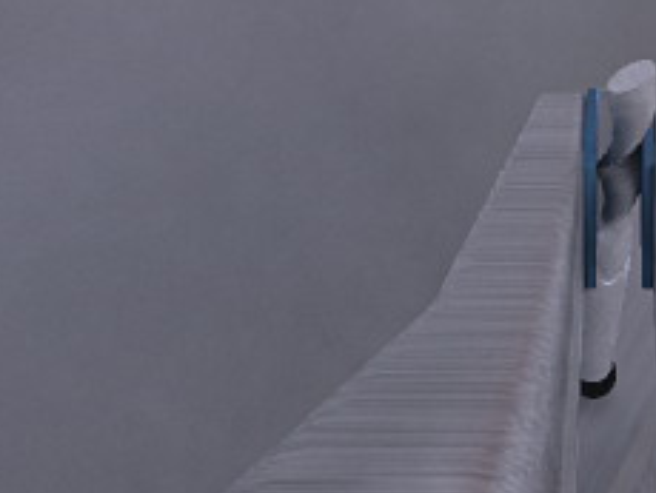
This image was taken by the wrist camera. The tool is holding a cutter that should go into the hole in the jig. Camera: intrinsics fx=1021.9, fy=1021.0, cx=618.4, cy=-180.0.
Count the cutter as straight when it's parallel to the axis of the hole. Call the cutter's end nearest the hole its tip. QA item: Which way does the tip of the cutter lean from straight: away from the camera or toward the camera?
The tip leans 1.7° away from the camera.

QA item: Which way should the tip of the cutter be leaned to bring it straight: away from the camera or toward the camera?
The tip should be leaned 1.7° toward the camera.

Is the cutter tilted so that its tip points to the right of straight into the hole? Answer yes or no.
no

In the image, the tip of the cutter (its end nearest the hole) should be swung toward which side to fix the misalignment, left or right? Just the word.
right

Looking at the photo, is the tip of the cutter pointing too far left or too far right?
It's pointing too far left.
